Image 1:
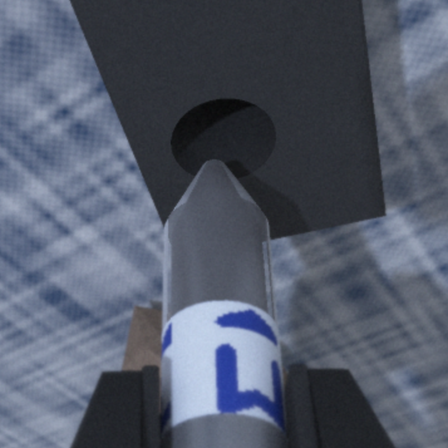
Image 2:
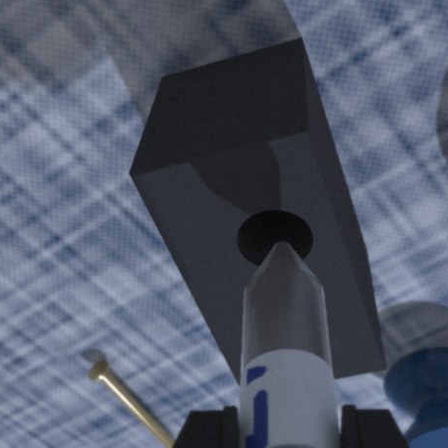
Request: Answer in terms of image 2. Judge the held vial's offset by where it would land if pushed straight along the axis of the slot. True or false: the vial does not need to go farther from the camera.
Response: False
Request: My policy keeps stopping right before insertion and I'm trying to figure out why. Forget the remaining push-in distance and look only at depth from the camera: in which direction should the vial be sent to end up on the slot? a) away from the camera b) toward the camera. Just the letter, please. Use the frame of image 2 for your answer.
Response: a
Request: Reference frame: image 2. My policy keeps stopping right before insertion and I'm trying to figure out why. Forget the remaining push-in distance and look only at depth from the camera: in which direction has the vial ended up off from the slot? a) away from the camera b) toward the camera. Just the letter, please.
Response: b
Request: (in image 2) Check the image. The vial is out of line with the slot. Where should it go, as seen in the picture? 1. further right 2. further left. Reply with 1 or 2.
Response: 2
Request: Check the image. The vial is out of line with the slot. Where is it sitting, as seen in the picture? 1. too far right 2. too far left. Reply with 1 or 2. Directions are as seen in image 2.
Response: 1
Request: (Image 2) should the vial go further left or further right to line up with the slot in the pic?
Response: further left
